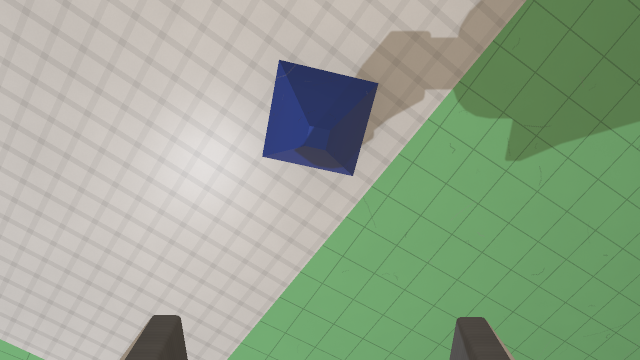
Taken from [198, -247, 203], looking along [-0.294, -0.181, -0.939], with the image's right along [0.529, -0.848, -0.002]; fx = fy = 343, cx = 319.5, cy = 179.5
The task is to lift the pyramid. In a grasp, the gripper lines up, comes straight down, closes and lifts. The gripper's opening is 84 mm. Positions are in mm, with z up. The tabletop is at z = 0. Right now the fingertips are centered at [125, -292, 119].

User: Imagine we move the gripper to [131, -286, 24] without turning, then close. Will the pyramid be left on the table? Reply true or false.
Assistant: true

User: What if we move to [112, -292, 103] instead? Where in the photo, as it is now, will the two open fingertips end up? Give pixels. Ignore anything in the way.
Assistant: [187, 330] and [412, 331]

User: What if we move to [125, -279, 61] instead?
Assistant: [206, 233] and [385, 234]

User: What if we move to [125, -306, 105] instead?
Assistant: [235, 327] and [466, 329]

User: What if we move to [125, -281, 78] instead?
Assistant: [197, 255] and [395, 256]
